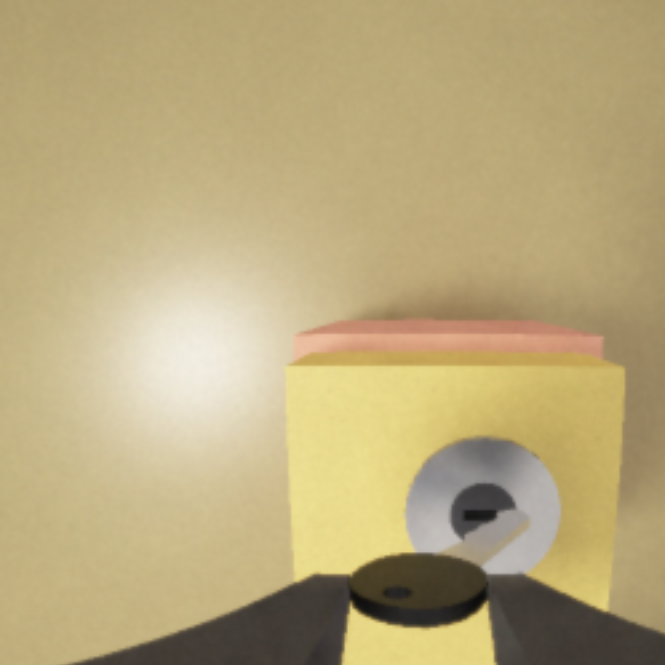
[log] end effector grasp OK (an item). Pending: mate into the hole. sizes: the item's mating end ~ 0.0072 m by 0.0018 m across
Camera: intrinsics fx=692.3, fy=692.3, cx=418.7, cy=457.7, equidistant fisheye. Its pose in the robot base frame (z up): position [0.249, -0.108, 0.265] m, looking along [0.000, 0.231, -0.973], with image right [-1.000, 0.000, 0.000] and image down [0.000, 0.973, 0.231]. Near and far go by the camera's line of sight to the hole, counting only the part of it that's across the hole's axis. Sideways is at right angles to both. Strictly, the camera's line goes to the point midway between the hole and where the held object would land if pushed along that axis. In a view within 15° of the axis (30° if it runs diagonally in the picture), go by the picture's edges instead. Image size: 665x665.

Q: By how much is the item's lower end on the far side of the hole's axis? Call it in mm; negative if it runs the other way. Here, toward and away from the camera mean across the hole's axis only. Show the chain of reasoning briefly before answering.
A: Leading end at [517, 514], hole at [483, 515]
Gap along the axis ≈ 8.2 mm
Pushed straight in, it lands at [511, 501]
Its miss has a component of 3.1 px closer to the camera
Scale that way ≈ 4.85 px/mm
Offset = 3.1 / 4.85 = 0.6 mm
Final answer: -0.6

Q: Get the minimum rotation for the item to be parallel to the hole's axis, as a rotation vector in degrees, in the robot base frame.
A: [1, -30, 0]

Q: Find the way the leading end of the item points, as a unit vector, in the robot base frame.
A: [-0.50, -0.01, -0.87]

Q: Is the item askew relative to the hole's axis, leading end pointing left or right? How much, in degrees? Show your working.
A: Leading end at [517, 514]
30 mm back along its center line: [440, 571]
If it were straight, that would be at [545, 579]
The difference has a component of 97.4 px left
At about 6.92 px/mm, that's 97.4 / 6.92 = 14.1 mm
Its rear end leans asin(14.1 / 30) = 28° that way, so its leading end points right
Final answer: Right, 28 degrees

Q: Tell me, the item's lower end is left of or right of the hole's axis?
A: Right

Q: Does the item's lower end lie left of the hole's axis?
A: No

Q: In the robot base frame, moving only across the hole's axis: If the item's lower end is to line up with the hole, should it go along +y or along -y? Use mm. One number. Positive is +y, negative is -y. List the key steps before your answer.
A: Move right ≈ -6.1 mm, along [-0.94, -0.35, 0.00]
Move farther from the camera ≈ 0.6 mm, along [-0.35, 0.94, 0.00]
y: -6.1 × -0.35 + 0.6 × 0.94 = 2.7 mm
Final answer: +2.7
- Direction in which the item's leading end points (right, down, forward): [0.50, -0.21, 0.84]
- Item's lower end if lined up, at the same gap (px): [487, 529]
